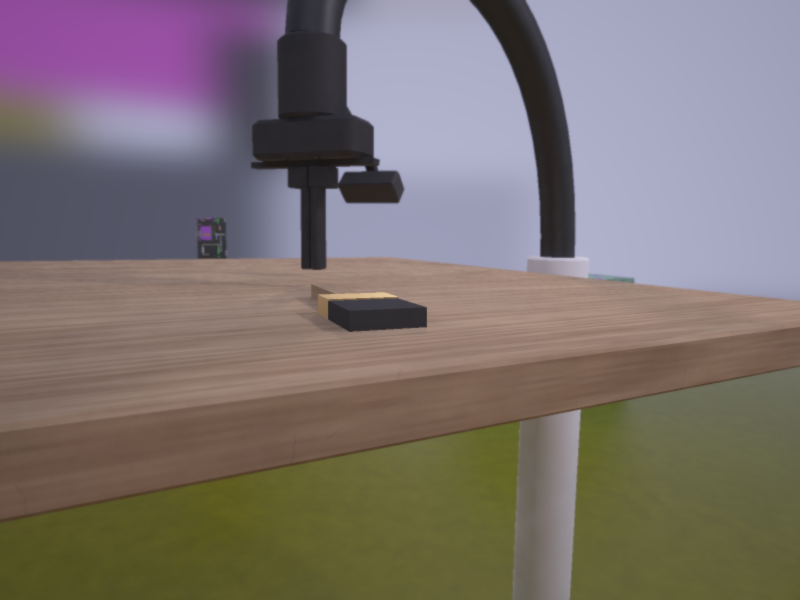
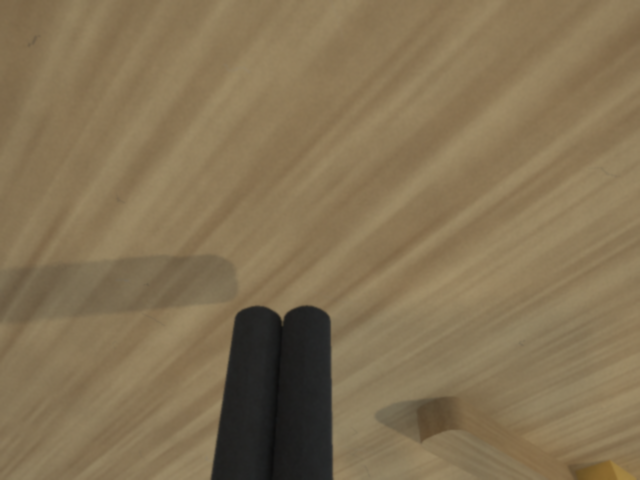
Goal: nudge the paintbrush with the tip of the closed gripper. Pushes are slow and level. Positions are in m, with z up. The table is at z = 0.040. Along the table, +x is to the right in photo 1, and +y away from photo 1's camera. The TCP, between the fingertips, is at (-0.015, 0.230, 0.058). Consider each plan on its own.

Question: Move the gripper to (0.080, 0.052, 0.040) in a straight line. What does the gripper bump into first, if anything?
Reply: The paintbrush

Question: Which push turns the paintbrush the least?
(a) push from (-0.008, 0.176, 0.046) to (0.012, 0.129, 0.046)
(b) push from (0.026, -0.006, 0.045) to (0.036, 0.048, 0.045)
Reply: (a)

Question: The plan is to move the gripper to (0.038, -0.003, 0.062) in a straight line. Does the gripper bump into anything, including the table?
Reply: No.

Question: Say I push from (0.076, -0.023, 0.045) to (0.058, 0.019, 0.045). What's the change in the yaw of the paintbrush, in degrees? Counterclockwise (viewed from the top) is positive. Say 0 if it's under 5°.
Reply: 0

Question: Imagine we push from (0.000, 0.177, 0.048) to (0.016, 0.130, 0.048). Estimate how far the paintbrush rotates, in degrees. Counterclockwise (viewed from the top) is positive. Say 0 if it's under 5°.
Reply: 0

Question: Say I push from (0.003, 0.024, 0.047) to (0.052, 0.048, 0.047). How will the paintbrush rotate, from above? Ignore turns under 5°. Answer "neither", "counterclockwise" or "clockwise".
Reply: counterclockwise

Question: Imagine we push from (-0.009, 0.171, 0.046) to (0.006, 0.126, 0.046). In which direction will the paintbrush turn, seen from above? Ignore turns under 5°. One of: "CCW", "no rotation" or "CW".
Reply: no rotation

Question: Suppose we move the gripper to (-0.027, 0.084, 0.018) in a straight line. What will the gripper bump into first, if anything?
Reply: The table

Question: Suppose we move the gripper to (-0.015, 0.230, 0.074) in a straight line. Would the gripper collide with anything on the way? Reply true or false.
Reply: false
